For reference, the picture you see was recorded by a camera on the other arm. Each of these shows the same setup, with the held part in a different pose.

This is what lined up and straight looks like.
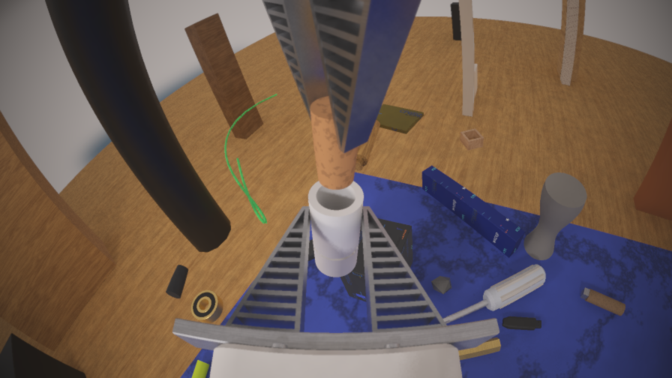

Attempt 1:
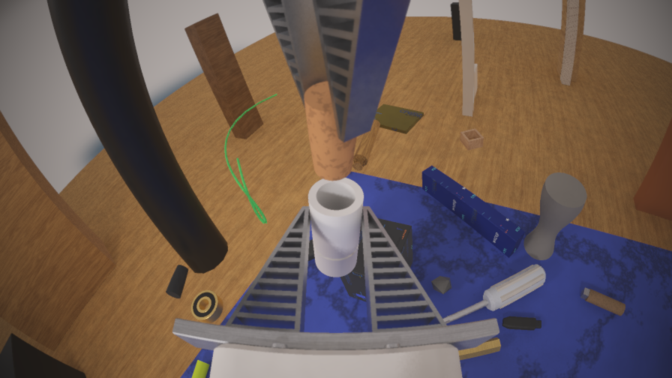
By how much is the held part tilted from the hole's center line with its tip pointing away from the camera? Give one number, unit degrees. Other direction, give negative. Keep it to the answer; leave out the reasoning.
+8

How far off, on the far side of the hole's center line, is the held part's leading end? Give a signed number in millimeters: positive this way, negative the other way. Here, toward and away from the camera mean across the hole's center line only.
-2.1
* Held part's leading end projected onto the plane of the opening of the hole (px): (333, 198)

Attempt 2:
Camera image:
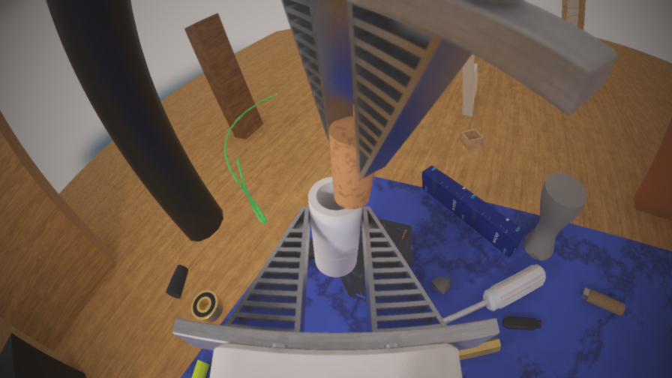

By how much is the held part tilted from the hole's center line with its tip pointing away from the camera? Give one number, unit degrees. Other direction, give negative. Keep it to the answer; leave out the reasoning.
+1

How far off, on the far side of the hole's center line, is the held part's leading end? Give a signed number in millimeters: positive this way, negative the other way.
-4.4
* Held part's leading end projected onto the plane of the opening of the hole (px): (351, 203)

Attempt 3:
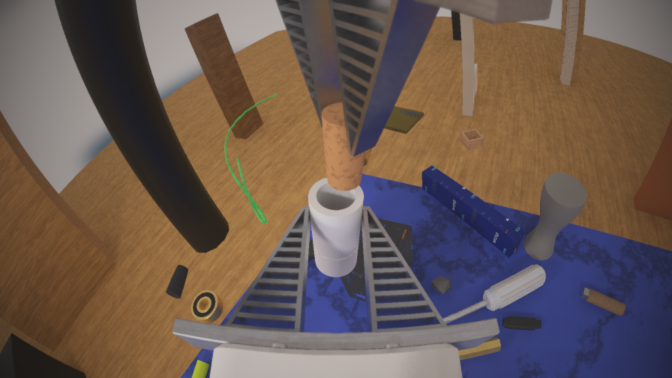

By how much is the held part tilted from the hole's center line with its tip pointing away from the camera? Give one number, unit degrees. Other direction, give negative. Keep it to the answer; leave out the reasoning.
0

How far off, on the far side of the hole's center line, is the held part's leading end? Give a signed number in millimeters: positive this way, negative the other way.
+4.2
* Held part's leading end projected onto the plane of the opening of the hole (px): (343, 188)

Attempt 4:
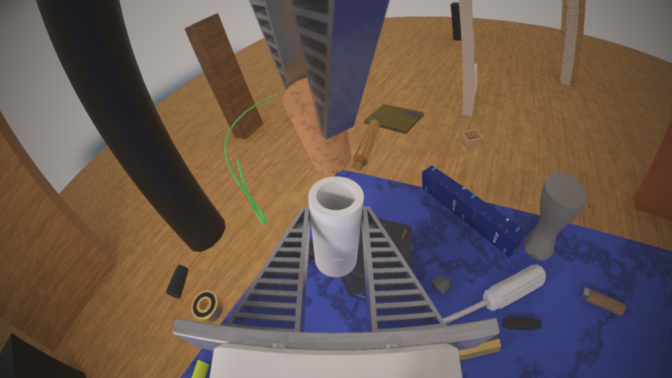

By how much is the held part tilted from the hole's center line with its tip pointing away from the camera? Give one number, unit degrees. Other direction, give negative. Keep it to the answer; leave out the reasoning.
+13

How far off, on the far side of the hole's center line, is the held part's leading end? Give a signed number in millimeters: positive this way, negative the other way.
-0.9
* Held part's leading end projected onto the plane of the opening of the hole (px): (332, 196)

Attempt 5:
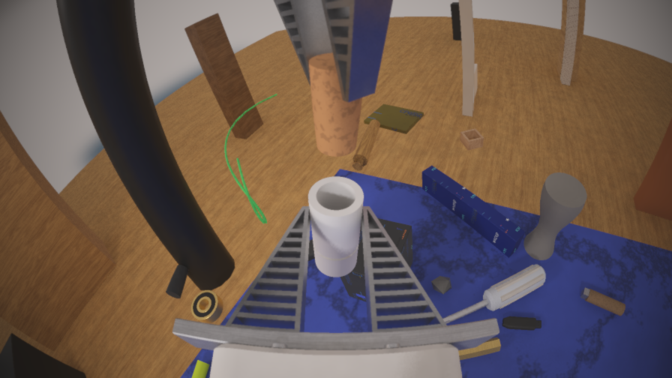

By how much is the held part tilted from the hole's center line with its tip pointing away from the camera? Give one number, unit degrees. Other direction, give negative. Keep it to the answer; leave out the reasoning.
0

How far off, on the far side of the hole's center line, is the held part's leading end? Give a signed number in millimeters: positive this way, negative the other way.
+0.1
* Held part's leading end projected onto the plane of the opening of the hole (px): (336, 195)

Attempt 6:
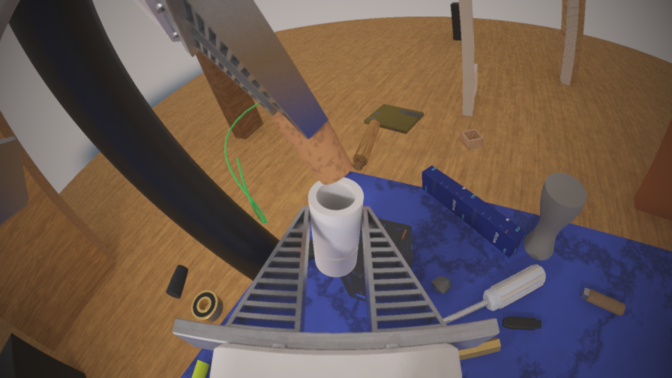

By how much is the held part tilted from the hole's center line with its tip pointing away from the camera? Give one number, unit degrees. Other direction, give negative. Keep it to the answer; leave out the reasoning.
-12

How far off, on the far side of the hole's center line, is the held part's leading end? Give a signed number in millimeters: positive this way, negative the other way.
+0.1
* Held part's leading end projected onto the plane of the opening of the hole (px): (336, 195)

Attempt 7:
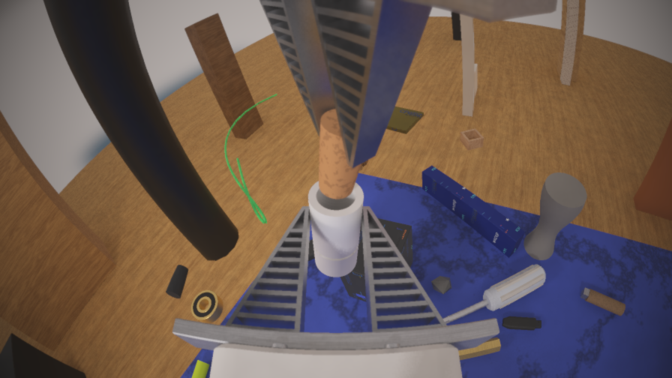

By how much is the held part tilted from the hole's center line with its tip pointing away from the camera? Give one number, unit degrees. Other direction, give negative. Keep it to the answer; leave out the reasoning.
+3

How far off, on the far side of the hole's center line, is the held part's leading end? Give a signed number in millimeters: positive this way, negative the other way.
-0.1
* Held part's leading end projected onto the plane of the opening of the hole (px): (336, 195)
